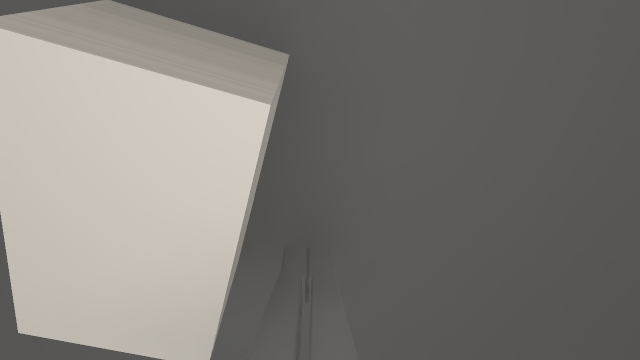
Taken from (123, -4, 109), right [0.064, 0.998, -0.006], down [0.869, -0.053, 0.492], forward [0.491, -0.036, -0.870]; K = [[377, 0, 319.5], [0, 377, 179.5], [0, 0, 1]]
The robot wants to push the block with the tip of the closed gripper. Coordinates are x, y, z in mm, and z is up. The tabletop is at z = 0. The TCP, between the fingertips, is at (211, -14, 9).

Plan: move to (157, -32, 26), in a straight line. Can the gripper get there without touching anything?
No
